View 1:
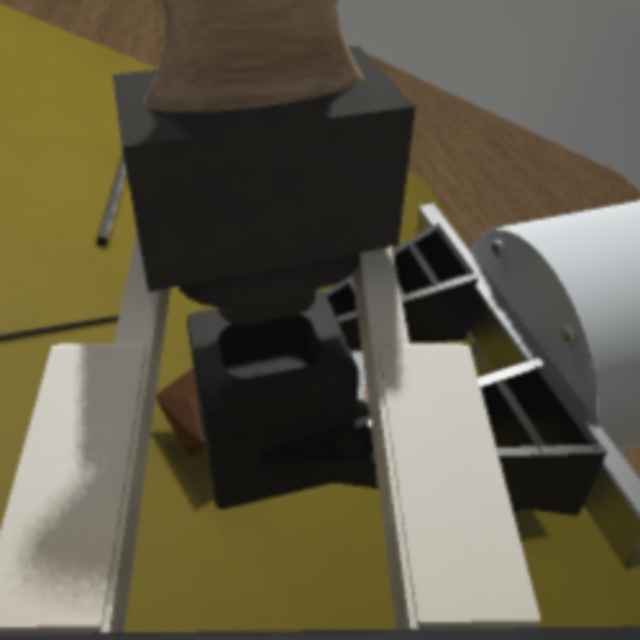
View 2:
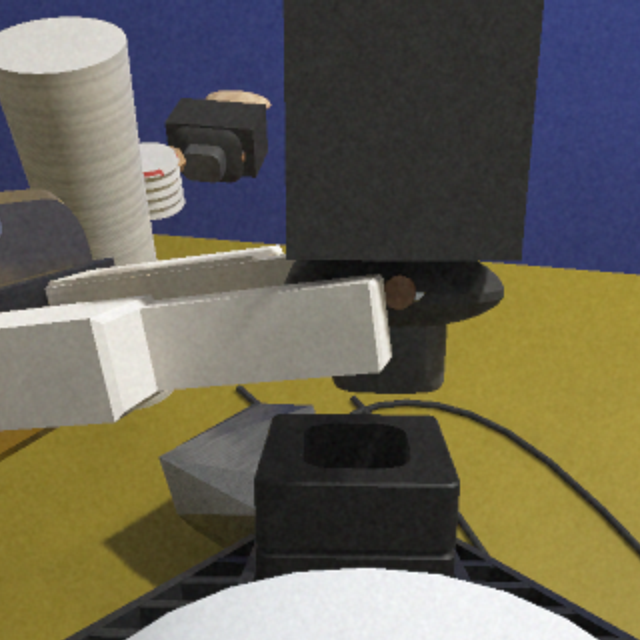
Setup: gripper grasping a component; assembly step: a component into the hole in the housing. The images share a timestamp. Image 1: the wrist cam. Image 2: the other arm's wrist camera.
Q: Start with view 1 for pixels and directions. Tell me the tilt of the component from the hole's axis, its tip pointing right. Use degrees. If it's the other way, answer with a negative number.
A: 0.0

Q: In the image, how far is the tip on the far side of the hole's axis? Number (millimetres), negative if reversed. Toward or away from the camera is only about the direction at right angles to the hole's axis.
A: 4.6

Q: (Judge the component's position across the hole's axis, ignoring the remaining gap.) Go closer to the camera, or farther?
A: Closer.

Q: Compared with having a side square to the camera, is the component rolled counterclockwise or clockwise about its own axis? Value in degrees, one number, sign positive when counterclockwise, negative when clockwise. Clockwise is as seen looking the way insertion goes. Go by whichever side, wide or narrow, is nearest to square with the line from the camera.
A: 12.2

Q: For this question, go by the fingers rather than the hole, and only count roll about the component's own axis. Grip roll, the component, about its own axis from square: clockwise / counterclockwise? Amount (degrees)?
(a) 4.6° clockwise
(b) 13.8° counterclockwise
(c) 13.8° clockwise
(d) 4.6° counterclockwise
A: b

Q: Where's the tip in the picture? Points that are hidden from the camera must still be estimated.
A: [264, 295]

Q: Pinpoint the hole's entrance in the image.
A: [269, 343]

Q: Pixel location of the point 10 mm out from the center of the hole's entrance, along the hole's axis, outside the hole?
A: [268, 314]

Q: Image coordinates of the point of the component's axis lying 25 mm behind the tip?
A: [261, 210]

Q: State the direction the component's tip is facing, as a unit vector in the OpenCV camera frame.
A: [0.01, 0.81, 0.59]

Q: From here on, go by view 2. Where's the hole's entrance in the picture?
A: [355, 444]

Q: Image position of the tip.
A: [385, 376]

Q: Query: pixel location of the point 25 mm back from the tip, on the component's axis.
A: [390, 215]

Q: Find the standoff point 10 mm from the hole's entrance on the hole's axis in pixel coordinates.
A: [356, 386]

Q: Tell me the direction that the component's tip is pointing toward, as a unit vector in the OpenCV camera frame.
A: [0.00, 0.94, 0.35]

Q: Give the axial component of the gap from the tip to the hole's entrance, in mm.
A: 11.8

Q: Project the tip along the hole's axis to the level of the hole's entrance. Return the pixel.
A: [383, 444]

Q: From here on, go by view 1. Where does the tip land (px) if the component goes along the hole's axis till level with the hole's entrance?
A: [265, 329]
